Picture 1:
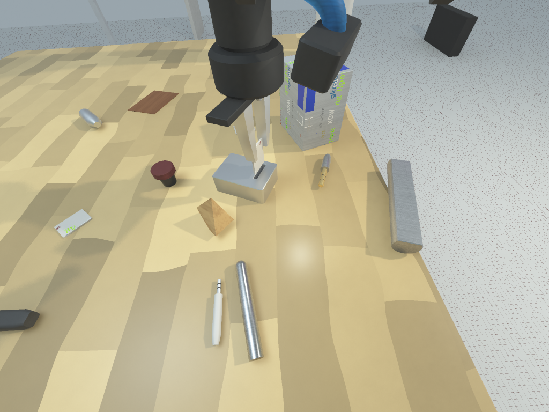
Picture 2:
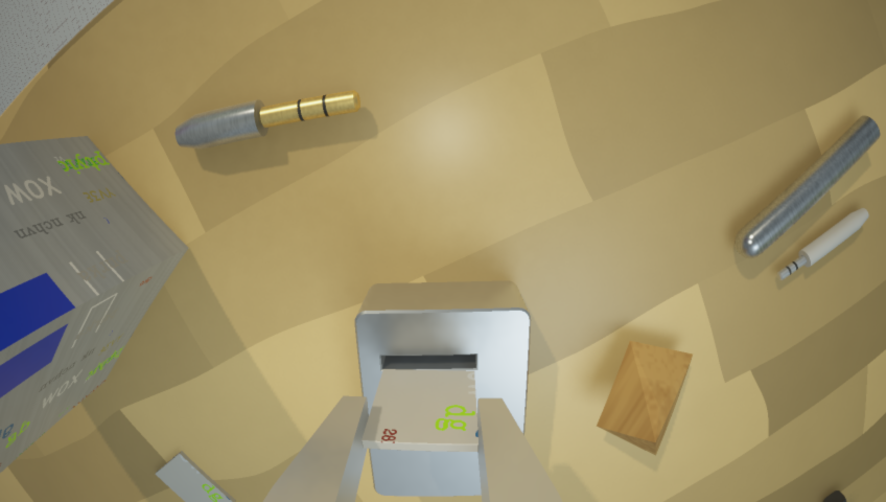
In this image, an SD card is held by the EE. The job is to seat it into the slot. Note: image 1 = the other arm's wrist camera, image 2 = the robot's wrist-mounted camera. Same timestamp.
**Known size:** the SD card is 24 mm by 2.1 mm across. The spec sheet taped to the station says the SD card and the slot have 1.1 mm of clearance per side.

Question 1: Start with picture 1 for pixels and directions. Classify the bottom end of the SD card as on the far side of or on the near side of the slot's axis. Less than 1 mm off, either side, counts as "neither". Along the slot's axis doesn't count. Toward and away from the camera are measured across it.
neither
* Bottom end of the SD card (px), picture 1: (259, 167)
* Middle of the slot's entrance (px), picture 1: (259, 171)
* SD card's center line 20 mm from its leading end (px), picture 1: (257, 153)
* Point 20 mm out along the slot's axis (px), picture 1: (258, 157)
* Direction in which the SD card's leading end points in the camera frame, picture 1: [0.03, 0.64, 0.76]
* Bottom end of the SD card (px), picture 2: (428, 373)
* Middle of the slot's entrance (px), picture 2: (428, 362)
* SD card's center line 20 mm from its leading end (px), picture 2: (423, 415)
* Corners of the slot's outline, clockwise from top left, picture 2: (380, 356), (476, 354), (476, 368), (381, 370)
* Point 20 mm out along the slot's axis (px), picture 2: (425, 401)
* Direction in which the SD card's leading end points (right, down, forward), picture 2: [0.03, -0.25, 0.97]
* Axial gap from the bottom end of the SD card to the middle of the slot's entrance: 5.7 mm
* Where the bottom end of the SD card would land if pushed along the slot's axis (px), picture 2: (429, 363)
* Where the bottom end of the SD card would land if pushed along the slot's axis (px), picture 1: (259, 171)
